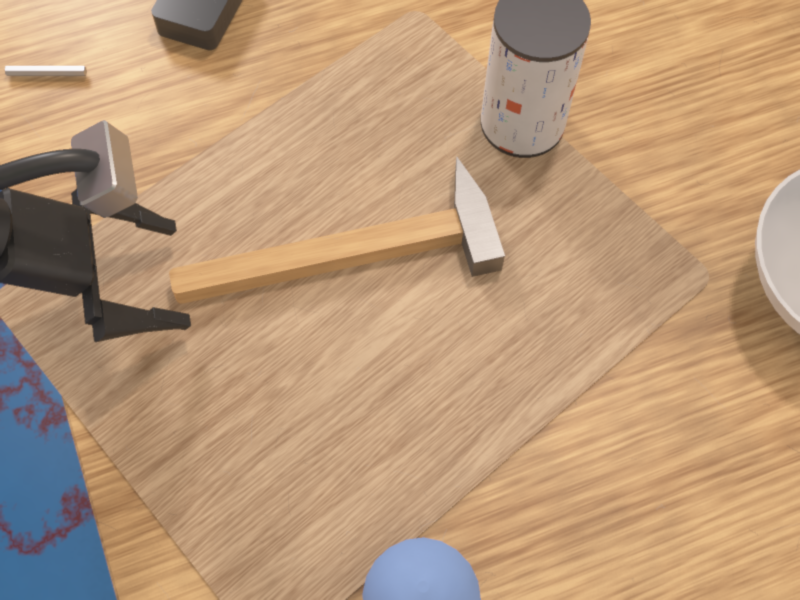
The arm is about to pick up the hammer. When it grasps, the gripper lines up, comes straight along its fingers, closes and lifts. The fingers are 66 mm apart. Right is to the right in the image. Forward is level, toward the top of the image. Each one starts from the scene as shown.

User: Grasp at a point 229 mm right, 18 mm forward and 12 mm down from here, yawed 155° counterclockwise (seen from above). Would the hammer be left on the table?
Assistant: Yes.

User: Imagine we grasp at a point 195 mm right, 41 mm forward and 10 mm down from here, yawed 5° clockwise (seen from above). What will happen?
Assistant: It's held firmly, and lifts cleanly.

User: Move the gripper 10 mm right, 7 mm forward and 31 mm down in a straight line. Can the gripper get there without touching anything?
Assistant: No
